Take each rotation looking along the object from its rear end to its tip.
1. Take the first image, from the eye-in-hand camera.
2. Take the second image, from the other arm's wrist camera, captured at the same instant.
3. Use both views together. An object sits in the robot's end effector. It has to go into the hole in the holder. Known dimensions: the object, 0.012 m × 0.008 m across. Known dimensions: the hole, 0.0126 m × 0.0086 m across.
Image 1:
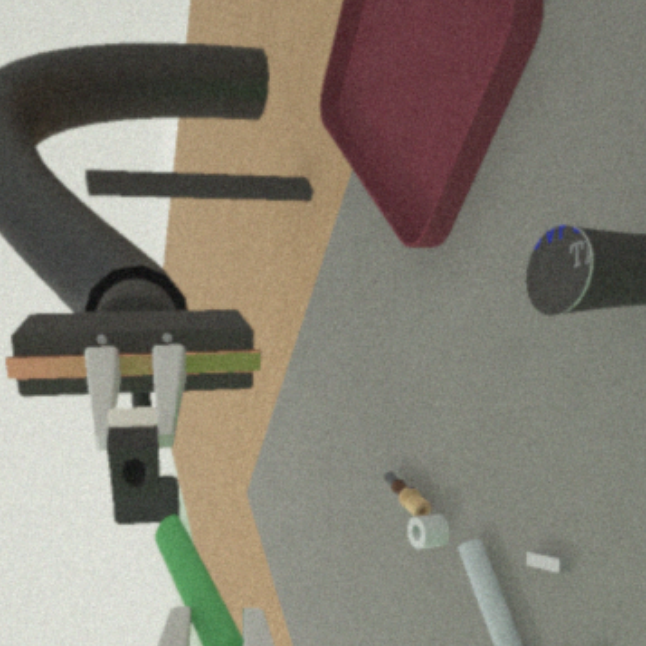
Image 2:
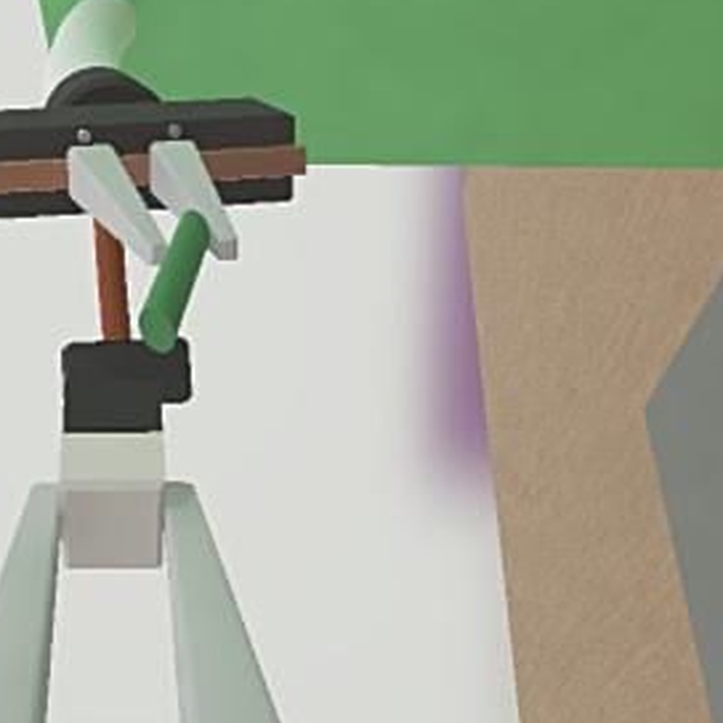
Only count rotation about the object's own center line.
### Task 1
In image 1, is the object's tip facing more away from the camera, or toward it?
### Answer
away

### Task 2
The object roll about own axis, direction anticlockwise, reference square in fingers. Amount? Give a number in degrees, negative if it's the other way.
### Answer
-21
